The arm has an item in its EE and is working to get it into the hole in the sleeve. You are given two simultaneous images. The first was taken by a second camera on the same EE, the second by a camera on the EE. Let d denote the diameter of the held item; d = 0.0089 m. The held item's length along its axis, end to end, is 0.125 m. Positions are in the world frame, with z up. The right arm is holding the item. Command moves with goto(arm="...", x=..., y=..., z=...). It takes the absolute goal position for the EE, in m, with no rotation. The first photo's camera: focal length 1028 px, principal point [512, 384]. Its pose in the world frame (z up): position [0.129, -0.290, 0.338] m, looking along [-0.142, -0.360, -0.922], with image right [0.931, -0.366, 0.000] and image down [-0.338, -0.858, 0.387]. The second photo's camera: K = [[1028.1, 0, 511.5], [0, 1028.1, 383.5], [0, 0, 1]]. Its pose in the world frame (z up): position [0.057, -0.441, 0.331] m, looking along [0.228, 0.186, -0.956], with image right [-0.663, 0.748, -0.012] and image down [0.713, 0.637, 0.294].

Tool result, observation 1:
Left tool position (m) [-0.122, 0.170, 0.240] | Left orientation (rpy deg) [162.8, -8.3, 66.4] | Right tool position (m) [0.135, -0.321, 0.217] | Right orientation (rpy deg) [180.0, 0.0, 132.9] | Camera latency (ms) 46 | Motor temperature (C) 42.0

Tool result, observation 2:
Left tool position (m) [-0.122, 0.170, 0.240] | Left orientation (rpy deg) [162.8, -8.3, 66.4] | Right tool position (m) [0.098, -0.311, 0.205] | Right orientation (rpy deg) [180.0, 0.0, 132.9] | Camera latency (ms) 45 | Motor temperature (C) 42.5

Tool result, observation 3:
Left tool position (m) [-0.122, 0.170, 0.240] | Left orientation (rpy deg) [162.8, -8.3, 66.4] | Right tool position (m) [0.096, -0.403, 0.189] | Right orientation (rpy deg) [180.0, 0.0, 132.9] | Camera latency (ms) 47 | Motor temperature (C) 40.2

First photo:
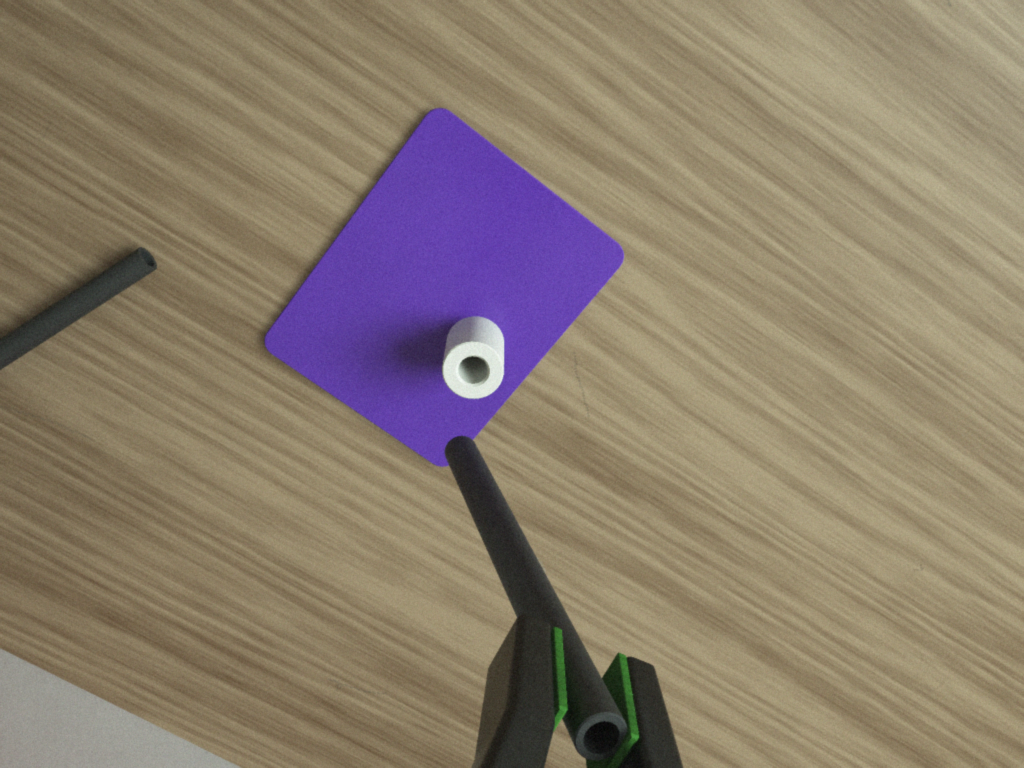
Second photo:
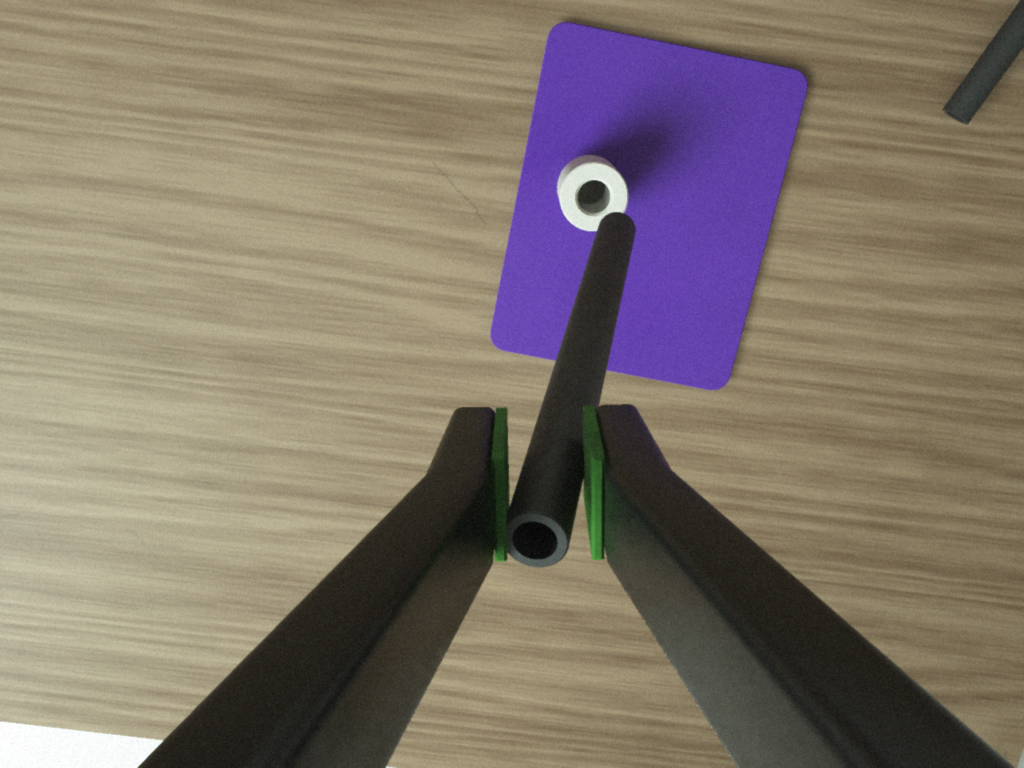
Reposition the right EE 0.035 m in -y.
goto(arm="right", x=0.096, y=-0.438, z=0.189)
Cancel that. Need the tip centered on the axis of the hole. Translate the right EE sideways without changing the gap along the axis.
goto(arm="right", x=0.097, y=-0.404, z=0.189)
